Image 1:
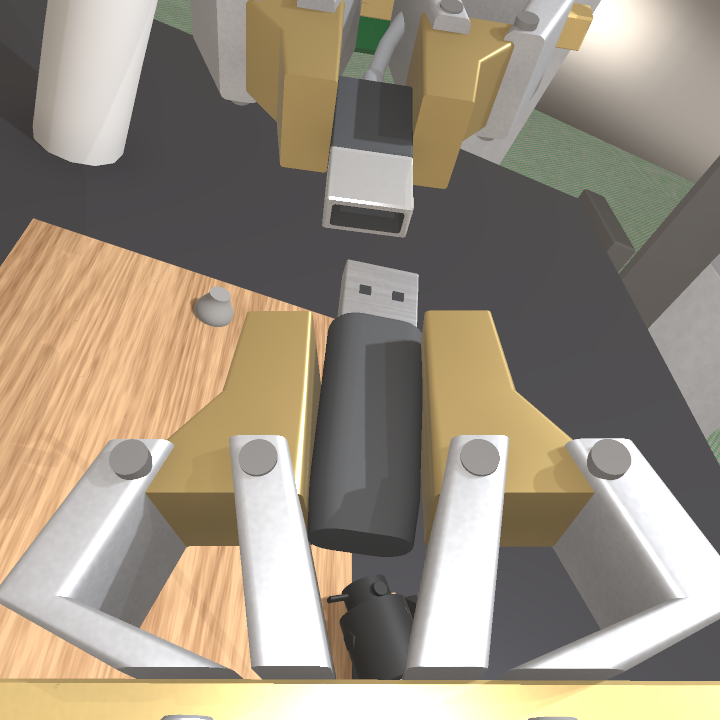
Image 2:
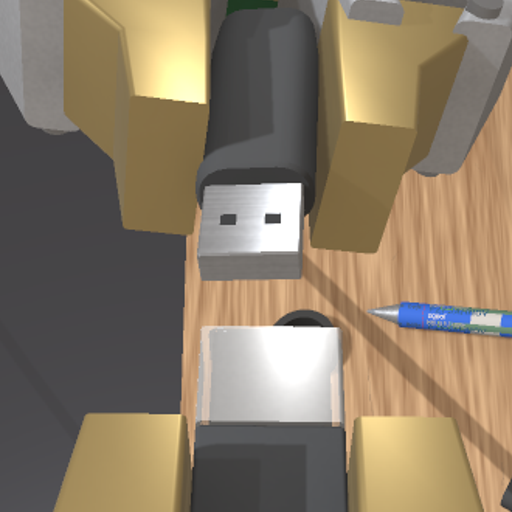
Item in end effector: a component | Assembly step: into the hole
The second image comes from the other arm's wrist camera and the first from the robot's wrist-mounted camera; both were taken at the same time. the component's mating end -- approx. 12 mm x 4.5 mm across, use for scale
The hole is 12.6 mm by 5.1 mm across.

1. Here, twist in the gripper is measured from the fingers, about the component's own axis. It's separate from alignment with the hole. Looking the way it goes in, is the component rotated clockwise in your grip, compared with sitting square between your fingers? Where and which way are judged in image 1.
Yes
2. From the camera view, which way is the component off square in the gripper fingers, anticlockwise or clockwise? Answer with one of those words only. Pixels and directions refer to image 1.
clockwise
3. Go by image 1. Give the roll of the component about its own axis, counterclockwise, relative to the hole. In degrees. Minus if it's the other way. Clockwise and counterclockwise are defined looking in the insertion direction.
-5
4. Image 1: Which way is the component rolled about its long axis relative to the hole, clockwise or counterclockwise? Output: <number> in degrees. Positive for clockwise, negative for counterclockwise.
5
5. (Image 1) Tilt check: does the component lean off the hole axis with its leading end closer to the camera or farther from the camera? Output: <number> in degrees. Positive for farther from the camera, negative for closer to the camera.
0
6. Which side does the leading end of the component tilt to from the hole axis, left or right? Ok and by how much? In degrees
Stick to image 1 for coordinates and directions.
Right, 2°
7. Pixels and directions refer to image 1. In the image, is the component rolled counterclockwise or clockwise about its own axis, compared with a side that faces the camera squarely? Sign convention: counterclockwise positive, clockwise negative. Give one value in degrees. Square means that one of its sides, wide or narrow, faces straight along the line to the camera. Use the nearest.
-11
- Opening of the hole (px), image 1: (366, 219)
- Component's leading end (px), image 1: (380, 274)
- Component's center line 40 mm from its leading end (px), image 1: (362, 506)
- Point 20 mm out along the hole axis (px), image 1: (362, 310)
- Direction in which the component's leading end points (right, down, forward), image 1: [0.07, -0.84, 0.54]
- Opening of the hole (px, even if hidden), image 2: (271, 347)
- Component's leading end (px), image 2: (249, 267)
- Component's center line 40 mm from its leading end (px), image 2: (265, 59)
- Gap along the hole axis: 12.1 mm
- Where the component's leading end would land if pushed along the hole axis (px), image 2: (247, 347)
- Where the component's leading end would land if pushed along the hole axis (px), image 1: (381, 221)
